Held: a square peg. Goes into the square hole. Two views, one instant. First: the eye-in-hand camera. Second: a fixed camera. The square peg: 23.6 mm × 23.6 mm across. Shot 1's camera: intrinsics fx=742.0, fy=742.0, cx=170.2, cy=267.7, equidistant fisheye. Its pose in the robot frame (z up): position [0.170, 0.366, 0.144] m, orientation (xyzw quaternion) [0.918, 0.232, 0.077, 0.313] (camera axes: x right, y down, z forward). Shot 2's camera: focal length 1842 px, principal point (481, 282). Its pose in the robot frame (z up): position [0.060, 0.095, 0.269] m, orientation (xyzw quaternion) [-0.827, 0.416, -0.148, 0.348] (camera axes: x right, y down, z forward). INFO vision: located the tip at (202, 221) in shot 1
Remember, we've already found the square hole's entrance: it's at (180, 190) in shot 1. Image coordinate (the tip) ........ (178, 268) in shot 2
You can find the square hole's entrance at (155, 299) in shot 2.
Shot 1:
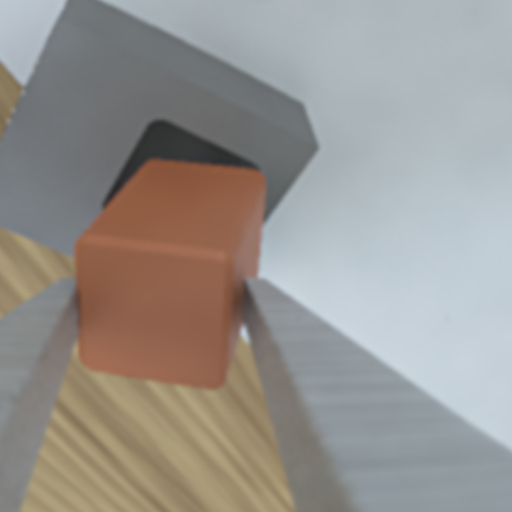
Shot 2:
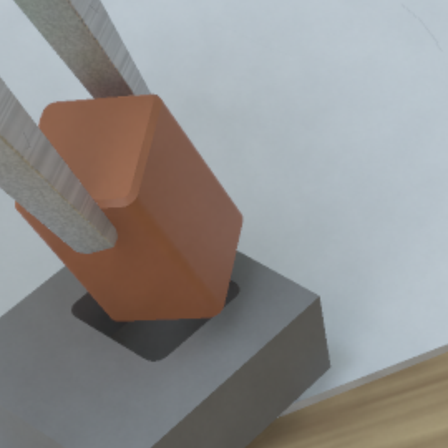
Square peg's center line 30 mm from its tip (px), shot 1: (164, 290)
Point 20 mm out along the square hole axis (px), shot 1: (180, 250)
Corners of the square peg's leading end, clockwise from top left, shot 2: (140, 223), (241, 217), (219, 315), (115, 319)
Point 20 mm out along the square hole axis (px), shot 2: (136, 223)
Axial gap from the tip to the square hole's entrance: 5 mm
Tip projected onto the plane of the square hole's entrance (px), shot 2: (182, 285)
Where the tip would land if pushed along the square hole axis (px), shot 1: (201, 208)
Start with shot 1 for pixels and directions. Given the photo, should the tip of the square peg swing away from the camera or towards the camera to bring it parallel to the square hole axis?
Towards
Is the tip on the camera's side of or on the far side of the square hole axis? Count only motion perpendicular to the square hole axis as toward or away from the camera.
Far side
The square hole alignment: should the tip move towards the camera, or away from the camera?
Towards
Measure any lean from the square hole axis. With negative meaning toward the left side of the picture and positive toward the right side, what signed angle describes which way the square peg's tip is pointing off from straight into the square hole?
+13°
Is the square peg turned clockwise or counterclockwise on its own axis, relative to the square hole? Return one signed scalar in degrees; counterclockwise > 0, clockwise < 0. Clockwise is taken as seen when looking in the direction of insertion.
28
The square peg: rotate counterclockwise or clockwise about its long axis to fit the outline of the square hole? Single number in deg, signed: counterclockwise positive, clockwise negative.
-28
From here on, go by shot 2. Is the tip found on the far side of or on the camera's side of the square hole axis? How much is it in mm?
Far side, 2 mm
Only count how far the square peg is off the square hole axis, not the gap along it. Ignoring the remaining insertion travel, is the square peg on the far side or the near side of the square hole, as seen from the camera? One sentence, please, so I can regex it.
It is on the far side.
